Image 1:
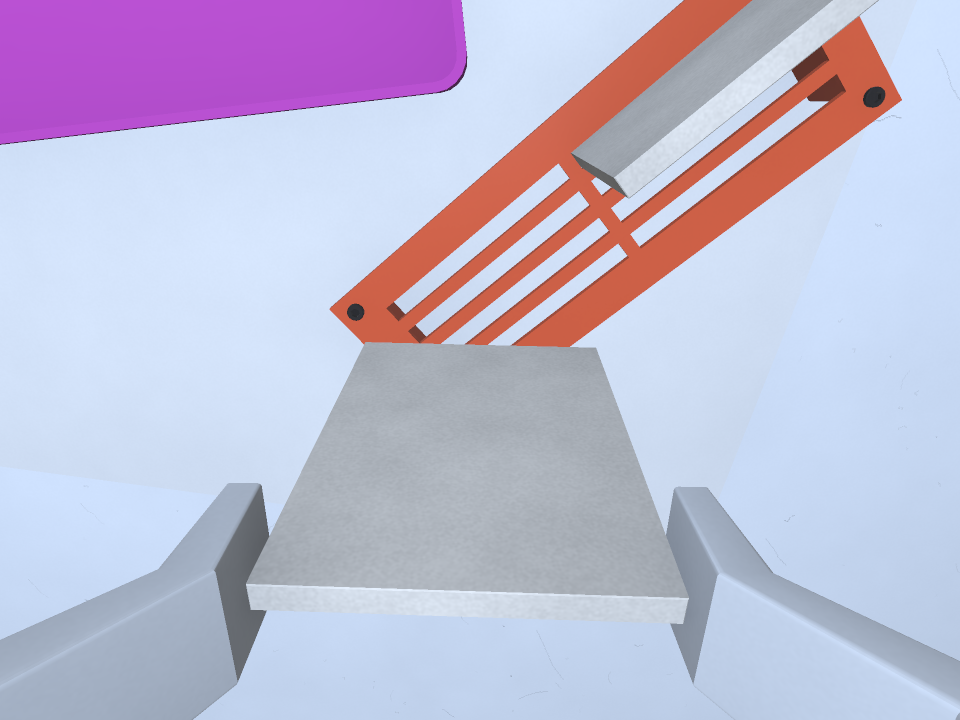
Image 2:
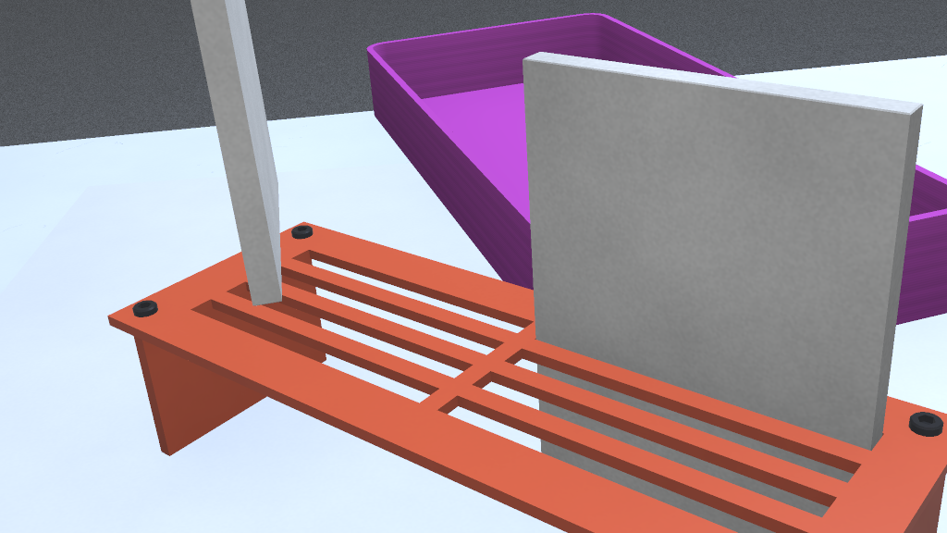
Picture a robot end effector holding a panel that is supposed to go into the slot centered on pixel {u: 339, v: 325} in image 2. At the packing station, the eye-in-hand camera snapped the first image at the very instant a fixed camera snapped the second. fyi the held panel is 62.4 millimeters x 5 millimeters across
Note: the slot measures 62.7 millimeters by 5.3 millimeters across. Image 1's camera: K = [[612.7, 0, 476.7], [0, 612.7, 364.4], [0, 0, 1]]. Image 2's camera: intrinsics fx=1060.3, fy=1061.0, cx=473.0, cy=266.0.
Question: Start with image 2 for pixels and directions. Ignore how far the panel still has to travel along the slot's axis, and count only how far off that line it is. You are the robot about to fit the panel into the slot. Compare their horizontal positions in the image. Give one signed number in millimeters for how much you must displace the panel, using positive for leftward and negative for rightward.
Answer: -11 mm

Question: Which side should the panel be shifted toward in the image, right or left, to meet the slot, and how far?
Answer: Right, 11 mm

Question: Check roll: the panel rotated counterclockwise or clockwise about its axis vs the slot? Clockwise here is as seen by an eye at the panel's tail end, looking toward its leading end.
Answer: clockwise

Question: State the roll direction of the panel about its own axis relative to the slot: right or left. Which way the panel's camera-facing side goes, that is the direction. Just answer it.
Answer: left

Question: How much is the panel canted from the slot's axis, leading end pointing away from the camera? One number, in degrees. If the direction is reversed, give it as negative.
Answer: -2.0

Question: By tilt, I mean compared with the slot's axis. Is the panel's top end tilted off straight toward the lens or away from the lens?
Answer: Away from the lens, 2.0 degrees.

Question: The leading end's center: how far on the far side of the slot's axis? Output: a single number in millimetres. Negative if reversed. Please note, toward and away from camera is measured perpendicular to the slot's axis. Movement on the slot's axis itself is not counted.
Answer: 11

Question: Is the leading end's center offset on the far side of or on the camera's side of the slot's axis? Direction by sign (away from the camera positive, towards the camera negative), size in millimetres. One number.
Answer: 11
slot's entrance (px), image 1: (515, 295)
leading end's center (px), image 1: (480, 352)
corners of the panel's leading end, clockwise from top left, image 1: (365, 341), (595, 347), (594, 364), (366, 358)
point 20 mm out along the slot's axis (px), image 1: (520, 318)
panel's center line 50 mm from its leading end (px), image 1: (474, 455)
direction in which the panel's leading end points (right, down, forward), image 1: [0.03, -0.42, 0.91]
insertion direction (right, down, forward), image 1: [-0.01, -0.40, 0.92]
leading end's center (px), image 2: (267, 236)
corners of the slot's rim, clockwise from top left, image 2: (225, 291), (245, 281), (473, 364), (454, 378)
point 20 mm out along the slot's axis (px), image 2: (326, 231)
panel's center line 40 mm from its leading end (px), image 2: (228, 32)
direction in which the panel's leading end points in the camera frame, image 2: [0.10, 0.91, 0.41]
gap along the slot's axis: 16 mm
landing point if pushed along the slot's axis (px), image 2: (279, 309)
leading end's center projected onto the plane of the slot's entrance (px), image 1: (479, 331)
